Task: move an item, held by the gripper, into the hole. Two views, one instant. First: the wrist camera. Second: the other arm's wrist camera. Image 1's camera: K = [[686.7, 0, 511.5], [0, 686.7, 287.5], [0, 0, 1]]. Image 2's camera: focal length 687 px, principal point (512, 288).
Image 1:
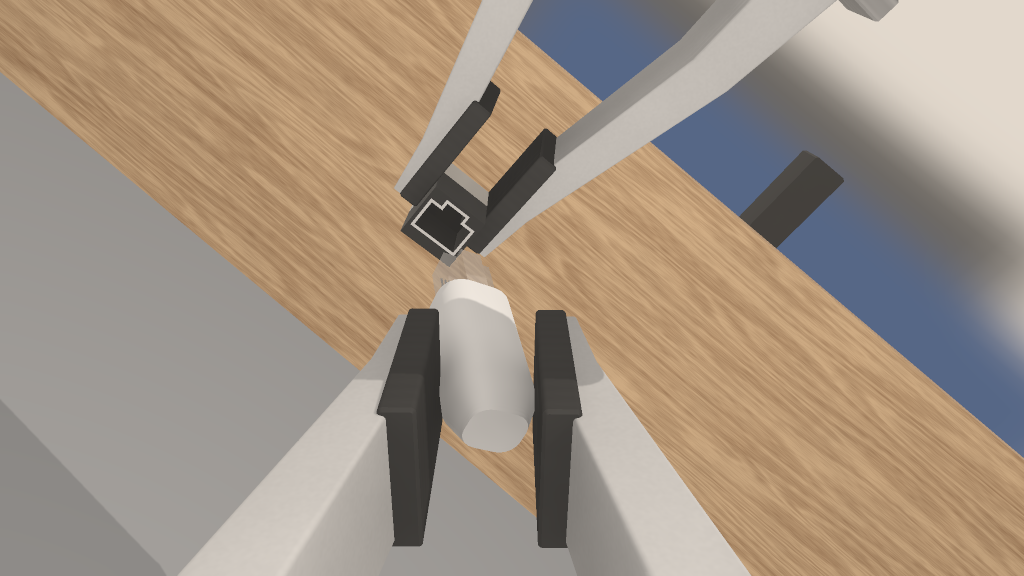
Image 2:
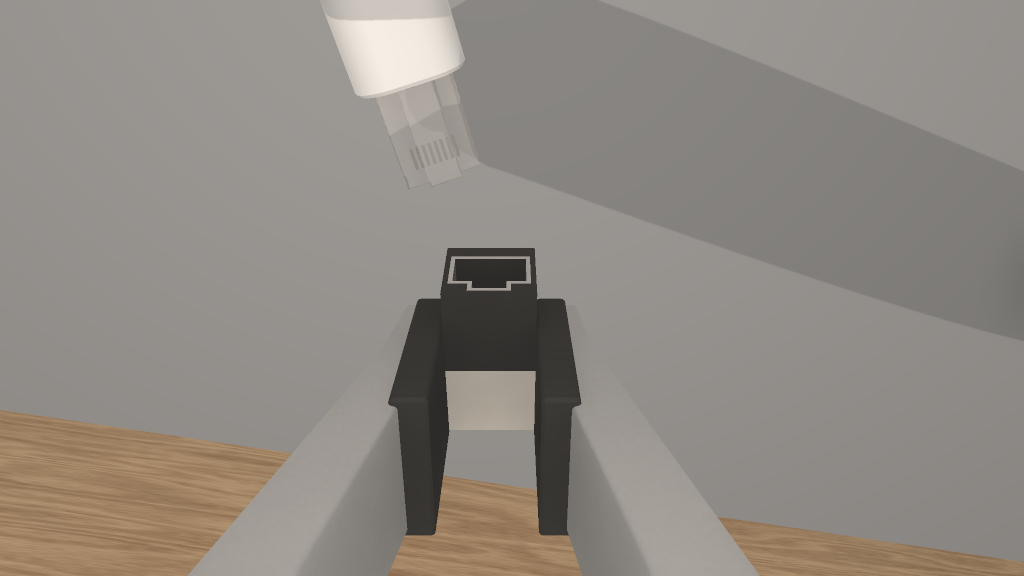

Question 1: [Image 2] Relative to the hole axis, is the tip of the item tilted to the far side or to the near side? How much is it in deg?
Near side, 3 degrees
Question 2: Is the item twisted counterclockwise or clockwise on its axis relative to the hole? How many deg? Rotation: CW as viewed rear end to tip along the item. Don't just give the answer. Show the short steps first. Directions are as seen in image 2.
Across its tip, its midline runs from (406, 183) to (477, 159)
Matched to the hole, that would run from (407, 180) to (477, 162)
So it's rolled about 14° counterclockwise
=> Counterclockwise, 14 degrees
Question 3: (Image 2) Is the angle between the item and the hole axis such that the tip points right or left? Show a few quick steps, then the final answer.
Tip at (442, 171)
20 mm back along its center line: (398, 43)
If it were straight, that would be at (434, 39)
The difference has a component of 36.0 px left
At about 7.09 px/mm, that's 36.0 / 7.09 = 5.1 mm
Its rear end leans asin(5.1 / 20) = 15° that way, so its tip points right
=> Right
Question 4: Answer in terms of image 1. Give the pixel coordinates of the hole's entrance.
(442, 227)
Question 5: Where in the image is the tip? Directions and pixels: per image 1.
(460, 270)
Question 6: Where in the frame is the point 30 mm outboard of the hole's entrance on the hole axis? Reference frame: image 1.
(429, 272)
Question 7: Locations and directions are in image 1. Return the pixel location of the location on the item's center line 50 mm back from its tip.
(493, 424)
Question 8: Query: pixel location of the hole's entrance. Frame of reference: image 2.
(490, 269)
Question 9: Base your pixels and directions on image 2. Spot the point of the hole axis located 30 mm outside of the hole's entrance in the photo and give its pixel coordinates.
(486, 95)
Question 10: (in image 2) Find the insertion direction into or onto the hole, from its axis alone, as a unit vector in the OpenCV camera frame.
[0.00, 0.84, 0.54]
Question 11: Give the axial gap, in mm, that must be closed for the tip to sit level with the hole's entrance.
18.0 mm
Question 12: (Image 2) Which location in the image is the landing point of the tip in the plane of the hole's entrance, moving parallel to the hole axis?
(447, 270)
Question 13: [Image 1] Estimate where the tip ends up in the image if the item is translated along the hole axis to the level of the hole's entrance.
(465, 244)
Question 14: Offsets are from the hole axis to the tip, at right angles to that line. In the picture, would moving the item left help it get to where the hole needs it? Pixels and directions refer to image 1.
Yes
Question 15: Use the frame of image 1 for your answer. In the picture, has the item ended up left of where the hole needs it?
No
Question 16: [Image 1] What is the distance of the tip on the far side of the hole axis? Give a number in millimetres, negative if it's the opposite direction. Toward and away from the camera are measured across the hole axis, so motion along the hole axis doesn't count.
2.9
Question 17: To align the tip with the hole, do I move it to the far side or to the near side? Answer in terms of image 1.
Near side
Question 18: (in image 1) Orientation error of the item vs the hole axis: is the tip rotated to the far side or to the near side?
Near side
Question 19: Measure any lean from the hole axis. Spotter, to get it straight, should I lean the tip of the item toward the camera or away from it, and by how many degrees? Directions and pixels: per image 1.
Away from the camera, 8°
